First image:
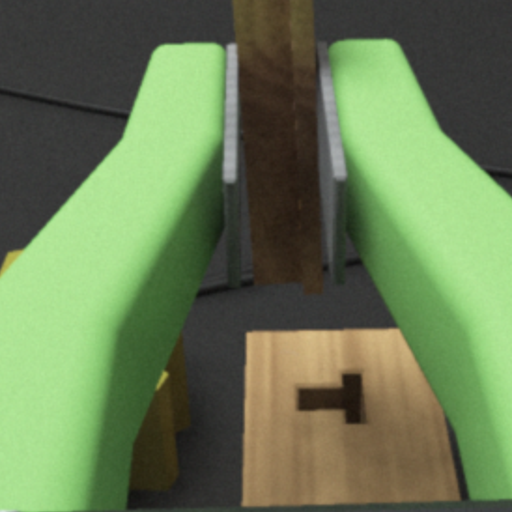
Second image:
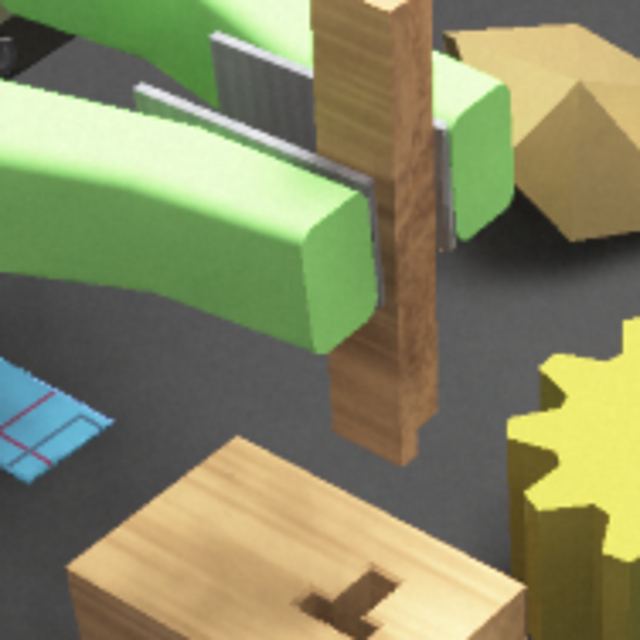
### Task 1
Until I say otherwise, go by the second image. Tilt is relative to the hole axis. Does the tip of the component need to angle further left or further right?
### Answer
Further right

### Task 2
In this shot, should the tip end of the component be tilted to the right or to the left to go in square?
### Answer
It should be tilted to the right.

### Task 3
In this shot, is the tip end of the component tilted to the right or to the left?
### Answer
It's tilted to the left.

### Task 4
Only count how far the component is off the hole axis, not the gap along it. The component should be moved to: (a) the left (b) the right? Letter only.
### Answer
a

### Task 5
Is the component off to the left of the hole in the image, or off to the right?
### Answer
It's off to the right.

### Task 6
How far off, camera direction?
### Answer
2.8 mm too far from the camera.
